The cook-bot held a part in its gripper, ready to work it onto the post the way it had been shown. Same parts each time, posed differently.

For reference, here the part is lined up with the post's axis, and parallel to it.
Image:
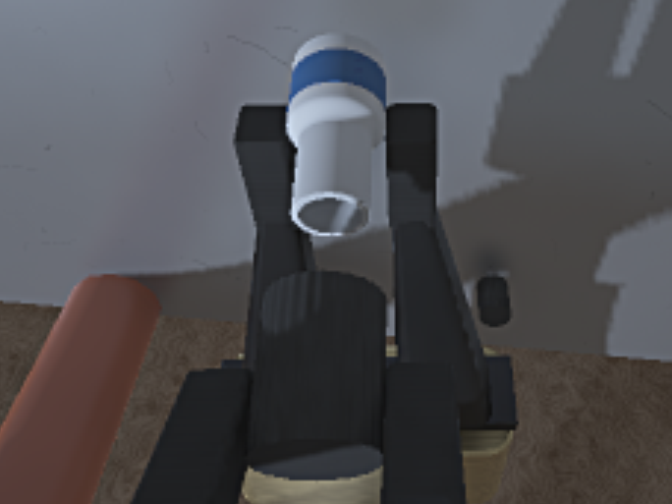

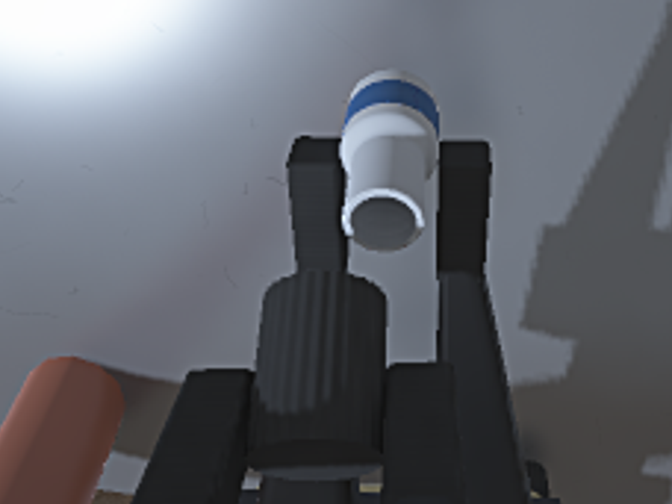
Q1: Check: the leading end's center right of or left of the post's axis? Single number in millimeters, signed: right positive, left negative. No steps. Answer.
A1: -7.2

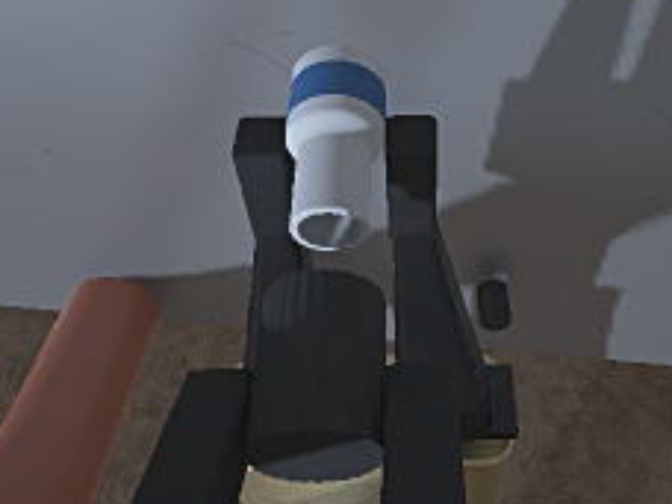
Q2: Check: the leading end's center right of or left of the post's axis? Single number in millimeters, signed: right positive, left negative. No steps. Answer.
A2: -0.1

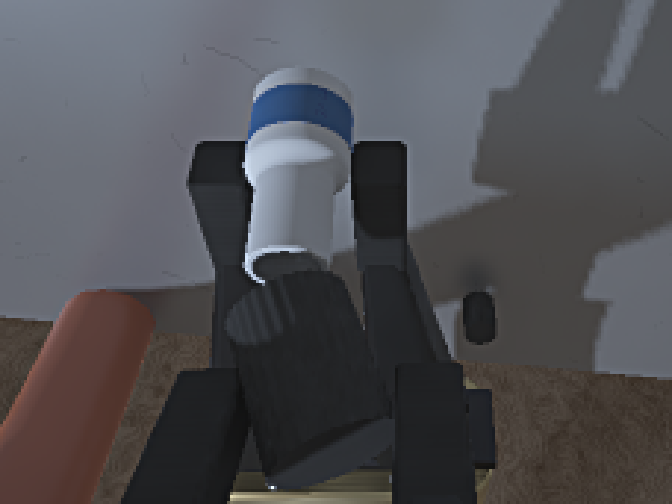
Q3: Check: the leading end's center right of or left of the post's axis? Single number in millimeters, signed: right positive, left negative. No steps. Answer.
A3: 0.6

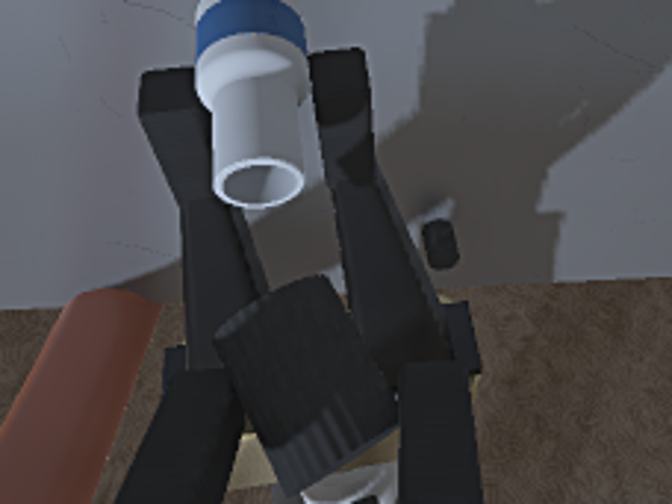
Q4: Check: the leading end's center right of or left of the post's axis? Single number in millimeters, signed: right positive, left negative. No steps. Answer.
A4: 0.7

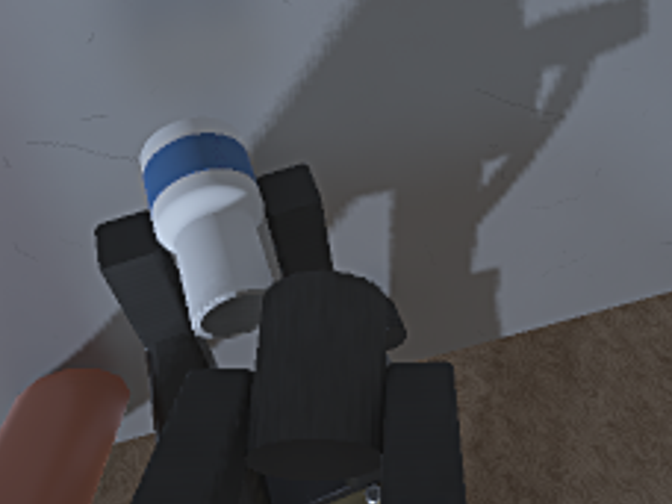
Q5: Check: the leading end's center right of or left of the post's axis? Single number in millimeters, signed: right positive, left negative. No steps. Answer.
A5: 12.9

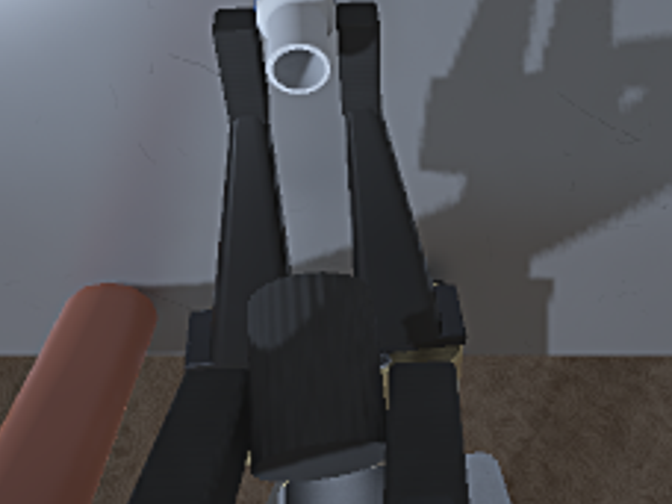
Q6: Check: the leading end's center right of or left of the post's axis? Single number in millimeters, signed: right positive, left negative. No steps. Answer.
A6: 0.0
